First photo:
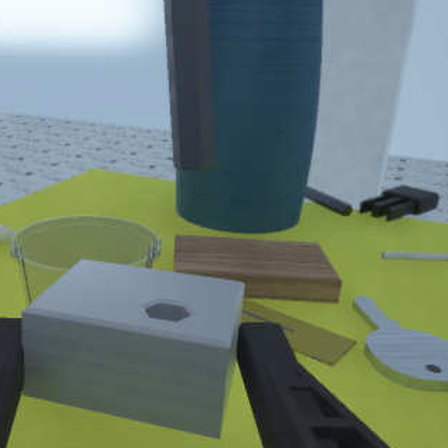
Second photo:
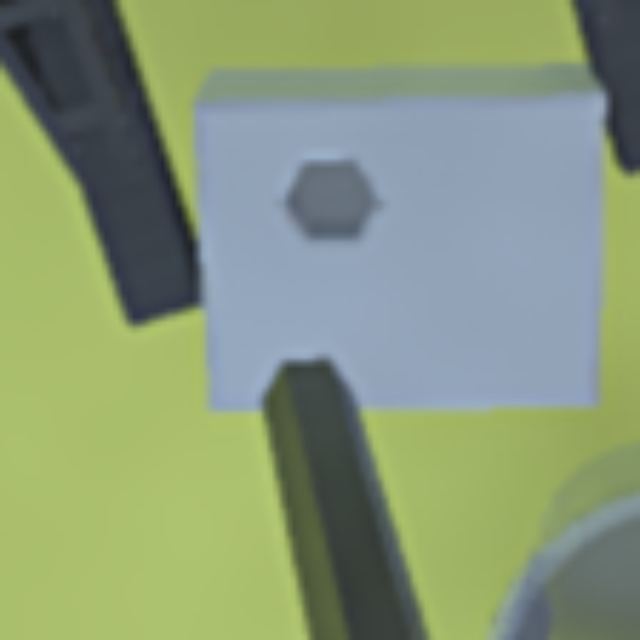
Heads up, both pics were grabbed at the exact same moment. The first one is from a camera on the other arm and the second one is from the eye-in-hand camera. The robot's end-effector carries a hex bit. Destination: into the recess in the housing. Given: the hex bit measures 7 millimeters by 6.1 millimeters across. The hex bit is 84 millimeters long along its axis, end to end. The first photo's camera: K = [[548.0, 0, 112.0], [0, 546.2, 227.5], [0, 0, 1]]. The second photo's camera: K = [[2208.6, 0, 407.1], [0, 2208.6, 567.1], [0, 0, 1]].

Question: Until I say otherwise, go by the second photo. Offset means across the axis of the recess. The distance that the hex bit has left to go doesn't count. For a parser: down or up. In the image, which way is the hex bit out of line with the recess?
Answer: down
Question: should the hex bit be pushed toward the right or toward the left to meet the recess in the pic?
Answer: toward the right
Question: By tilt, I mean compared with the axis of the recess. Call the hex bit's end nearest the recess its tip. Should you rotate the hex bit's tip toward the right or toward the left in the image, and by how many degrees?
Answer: Toward the right, 8°
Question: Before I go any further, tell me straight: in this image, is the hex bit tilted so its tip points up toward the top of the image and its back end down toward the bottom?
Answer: Yes
